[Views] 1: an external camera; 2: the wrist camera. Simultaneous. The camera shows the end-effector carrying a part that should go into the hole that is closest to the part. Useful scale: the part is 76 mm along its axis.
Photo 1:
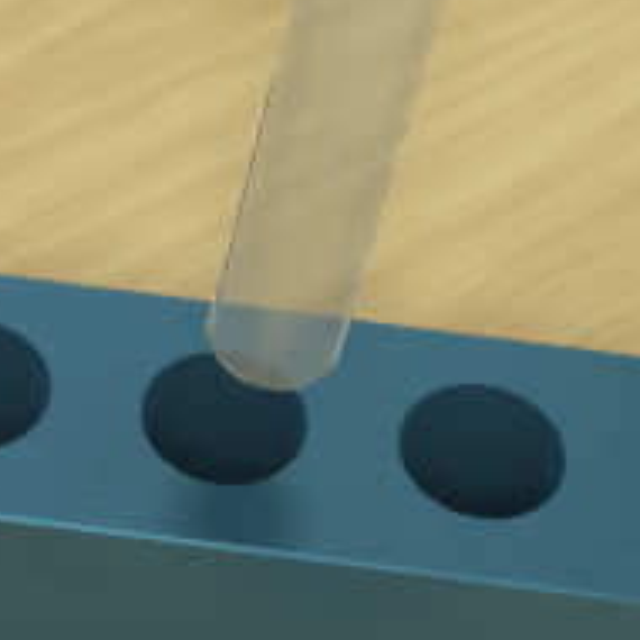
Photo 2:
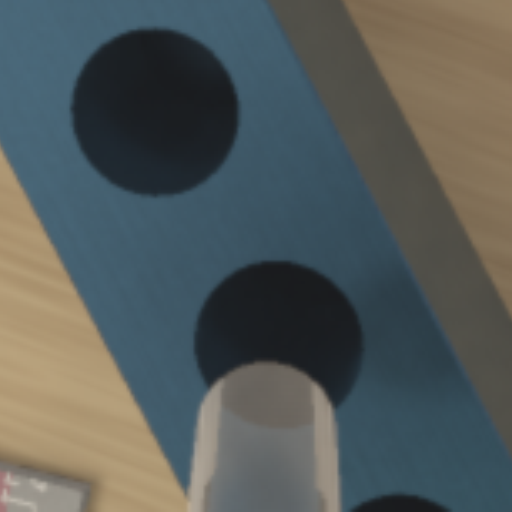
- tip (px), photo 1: (271, 345)
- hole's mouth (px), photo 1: (224, 417)
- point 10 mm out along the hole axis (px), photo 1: (238, 344)
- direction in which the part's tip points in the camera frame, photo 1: [-0.11, 0.63, 0.77]
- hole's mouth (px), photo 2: (278, 344)
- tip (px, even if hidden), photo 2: (266, 427)
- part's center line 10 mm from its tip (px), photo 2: (265, 477)
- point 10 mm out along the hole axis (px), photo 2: (264, 386)
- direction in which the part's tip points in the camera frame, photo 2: [0.00, -0.04, 1.00]
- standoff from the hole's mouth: 11.6 mm
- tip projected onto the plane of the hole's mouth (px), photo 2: (282, 376)
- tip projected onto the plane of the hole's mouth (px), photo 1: (252, 430)

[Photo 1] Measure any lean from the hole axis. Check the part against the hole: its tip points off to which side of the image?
Left

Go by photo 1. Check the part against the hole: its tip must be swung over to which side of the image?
Right

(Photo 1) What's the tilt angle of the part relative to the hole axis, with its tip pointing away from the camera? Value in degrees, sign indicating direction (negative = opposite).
-6

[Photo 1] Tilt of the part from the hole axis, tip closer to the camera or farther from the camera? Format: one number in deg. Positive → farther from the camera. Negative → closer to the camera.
-6

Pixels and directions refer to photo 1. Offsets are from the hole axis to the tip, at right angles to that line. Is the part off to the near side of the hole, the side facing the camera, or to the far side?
near

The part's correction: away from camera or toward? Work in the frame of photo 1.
Away from the camera.
